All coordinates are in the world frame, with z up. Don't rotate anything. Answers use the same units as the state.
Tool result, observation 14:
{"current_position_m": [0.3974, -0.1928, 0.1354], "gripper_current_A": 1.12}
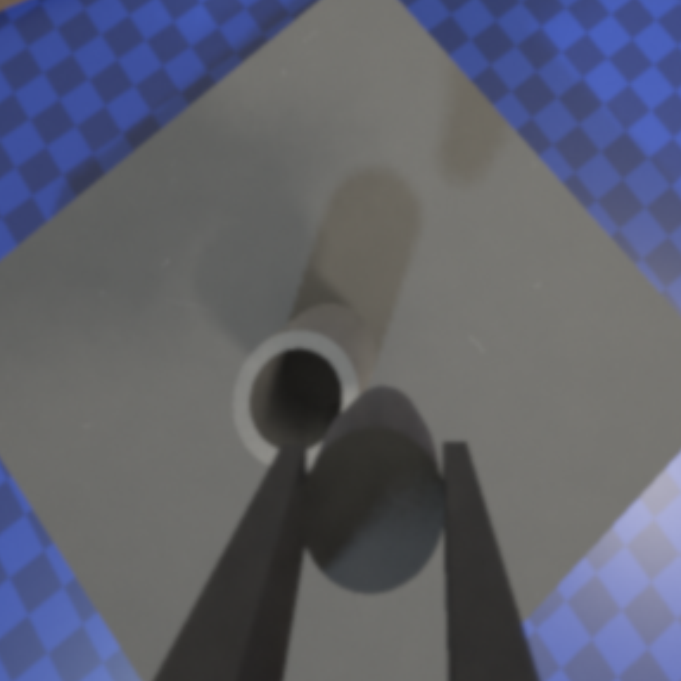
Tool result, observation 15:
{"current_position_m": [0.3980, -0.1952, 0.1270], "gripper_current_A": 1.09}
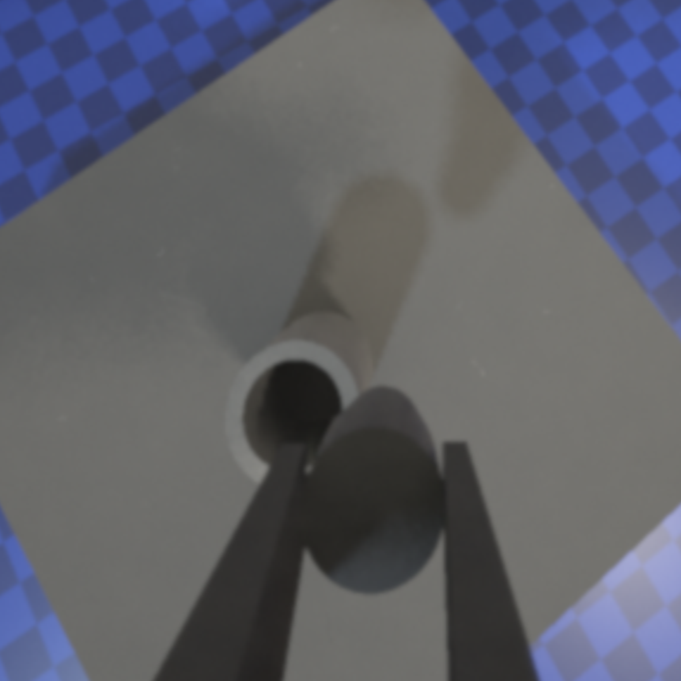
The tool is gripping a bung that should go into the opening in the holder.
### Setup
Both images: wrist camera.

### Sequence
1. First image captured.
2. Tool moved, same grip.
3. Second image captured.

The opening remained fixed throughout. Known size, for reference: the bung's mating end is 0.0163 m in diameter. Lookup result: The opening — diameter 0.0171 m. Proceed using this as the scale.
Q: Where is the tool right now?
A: [0.3980, -0.1952, 0.1270]
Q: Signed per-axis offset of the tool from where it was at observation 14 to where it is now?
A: [0.0006, -0.0024, -0.0084]
